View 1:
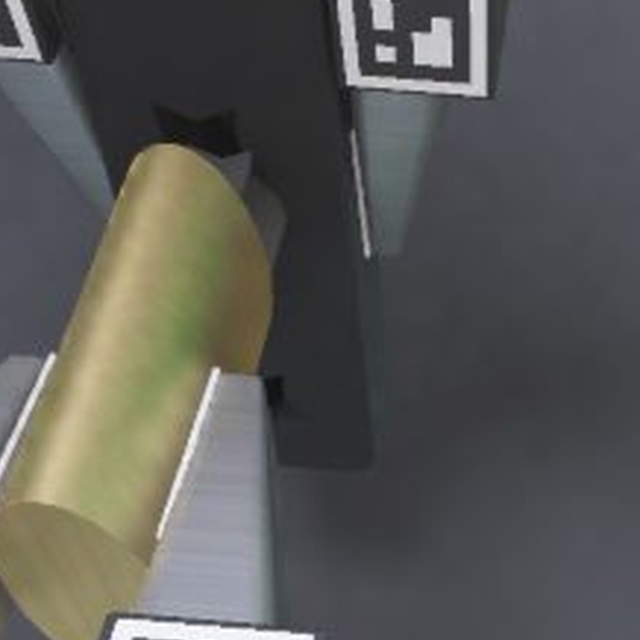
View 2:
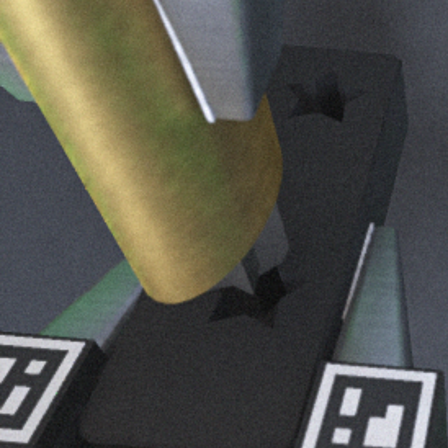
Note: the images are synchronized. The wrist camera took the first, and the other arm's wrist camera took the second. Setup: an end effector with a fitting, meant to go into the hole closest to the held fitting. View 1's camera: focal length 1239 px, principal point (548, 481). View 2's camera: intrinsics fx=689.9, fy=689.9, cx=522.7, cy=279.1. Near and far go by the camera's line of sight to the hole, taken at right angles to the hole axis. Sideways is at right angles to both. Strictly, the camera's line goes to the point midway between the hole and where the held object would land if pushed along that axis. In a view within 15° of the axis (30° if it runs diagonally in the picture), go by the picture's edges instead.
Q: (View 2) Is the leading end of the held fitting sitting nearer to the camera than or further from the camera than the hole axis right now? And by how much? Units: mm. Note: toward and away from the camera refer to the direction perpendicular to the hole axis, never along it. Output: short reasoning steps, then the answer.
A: View 2: tip at (240, 268), hole at (253, 288)
View 1: tip at (227, 179), hole at (202, 153)
Let g be the gap along the axis, d the offset away from view 2's camera, and s the offset to the right in view 2
s ≈ -0.5 mm
In view 2 it looks 3.6 mm out along the axis: 0.62 g + 0.78 d = 3.6
In view 1 it looks 3.6 mm across the axis (right is positive): 0.87 d - 0.49 s = 3.6
Solving: g = 1.0 mm, d = 3.9 mm
=> 3.9 mm further

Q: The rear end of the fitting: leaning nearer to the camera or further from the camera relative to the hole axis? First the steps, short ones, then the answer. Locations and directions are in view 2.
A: If it were straight, the fitting would be seen about 40° from end-on
It's seen about 43° from end-on
Its rear end leans 43 - 40 = 3° further from the camera, so its tip points nearer to the camera
=> further

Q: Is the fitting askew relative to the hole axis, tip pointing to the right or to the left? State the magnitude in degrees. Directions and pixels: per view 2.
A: 3° left
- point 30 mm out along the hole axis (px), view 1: (132, 335)
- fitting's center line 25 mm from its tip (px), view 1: (175, 340)
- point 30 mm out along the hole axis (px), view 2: (185, 140)
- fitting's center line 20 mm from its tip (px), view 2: (201, 168)
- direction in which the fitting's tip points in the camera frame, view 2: [-0.06, 0.64, 0.77]
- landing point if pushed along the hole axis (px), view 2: (242, 272)
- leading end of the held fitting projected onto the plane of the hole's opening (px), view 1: (228, 174)

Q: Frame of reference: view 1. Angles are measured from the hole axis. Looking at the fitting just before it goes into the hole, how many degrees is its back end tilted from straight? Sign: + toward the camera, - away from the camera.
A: -4°

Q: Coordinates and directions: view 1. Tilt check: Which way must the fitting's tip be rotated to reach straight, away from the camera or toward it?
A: The tip must be rotated 4° away from the camera.
